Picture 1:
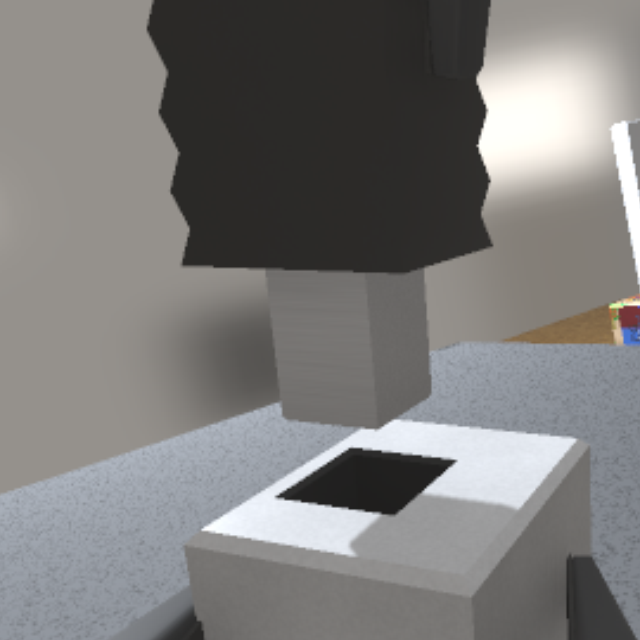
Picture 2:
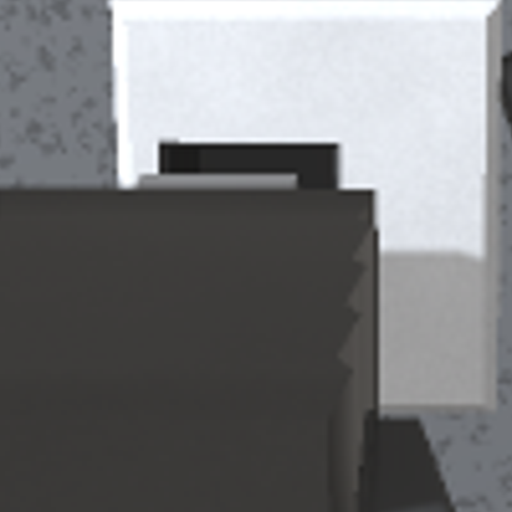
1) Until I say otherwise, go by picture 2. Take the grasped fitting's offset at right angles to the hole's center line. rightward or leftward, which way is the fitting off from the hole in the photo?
leftward

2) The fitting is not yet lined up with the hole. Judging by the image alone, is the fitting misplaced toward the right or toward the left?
Toward the left

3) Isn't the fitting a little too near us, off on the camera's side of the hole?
Yes

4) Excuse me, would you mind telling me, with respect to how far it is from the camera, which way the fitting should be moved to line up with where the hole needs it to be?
Farther from the camera
